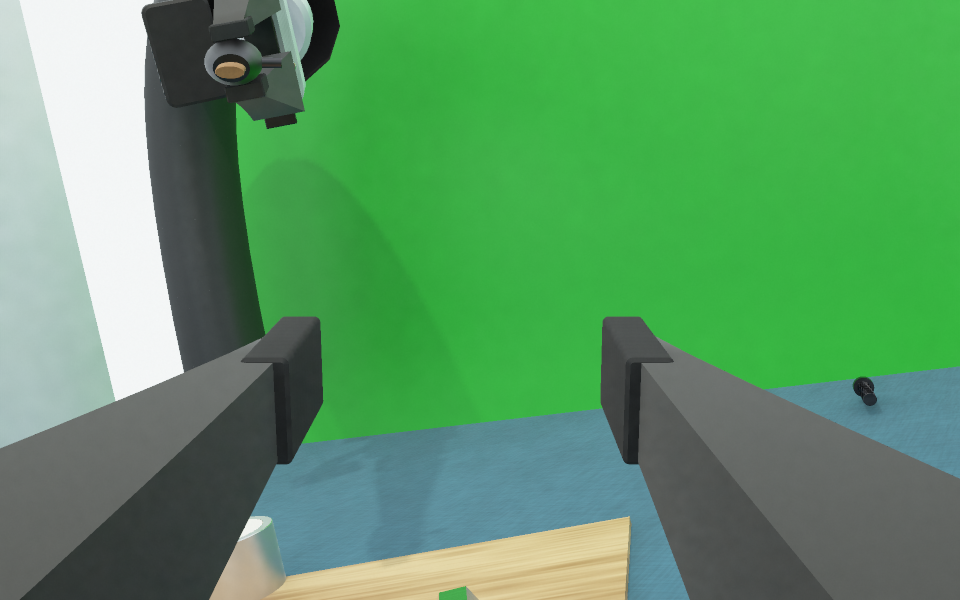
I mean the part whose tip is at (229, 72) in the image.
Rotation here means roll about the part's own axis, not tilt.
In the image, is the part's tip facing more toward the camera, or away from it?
toward

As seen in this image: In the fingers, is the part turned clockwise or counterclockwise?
clockwise
